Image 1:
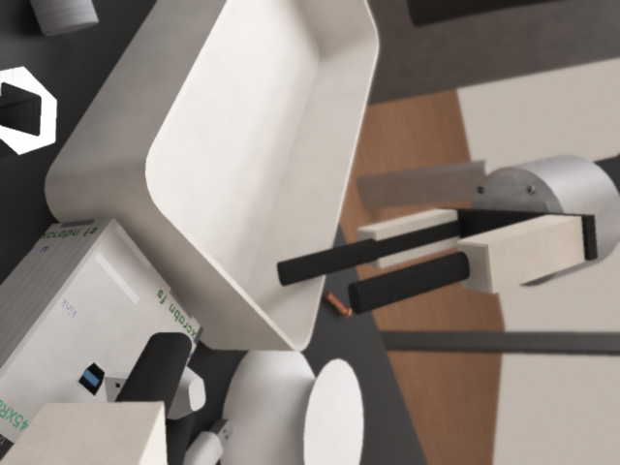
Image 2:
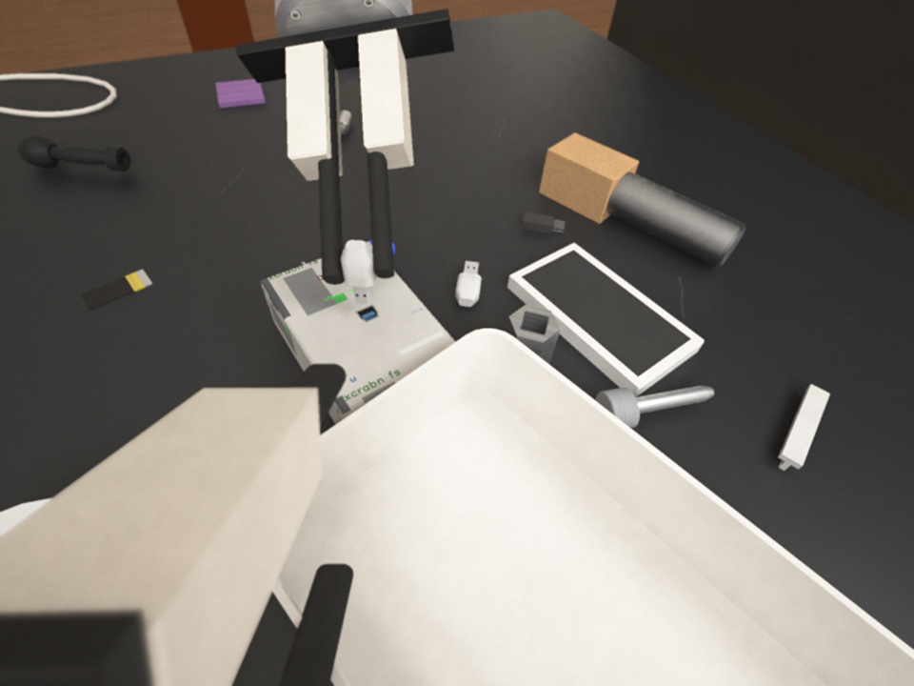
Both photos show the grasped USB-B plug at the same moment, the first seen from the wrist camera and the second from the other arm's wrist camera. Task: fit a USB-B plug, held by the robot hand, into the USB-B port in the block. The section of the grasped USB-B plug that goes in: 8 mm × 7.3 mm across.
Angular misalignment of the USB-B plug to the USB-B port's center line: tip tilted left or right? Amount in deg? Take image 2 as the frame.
Right, 1 degree
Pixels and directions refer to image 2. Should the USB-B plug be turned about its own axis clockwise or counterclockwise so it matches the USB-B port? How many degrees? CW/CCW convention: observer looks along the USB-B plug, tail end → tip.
Counterclockwise, 37 degrees
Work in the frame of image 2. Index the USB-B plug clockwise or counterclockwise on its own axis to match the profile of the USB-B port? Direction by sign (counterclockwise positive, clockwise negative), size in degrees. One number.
+37
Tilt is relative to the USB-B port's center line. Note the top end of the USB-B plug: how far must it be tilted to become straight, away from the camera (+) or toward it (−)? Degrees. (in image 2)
-2°
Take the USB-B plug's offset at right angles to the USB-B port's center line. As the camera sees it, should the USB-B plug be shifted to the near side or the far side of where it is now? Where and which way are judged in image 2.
the near side
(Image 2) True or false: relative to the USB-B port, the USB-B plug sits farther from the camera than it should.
True
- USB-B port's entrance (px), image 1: x=93, y=378
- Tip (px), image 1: x=114, y=385
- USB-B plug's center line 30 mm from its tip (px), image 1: x=192, y=393
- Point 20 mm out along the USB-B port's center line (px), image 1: x=141, y=381
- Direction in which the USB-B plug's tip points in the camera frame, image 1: [-0.88, 0.05, 0.48]
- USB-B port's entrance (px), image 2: x=368, y=313
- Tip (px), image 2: x=363, y=299
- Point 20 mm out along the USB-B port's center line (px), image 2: x=364, y=283
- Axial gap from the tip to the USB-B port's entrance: 9.3 mm
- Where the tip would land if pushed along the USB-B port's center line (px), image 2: x=365, y=312
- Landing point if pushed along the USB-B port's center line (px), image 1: x=92, y=383
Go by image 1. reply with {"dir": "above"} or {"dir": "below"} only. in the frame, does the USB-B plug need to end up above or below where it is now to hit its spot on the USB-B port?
{"dir": "above"}
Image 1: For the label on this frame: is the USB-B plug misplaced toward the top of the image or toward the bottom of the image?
Bottom
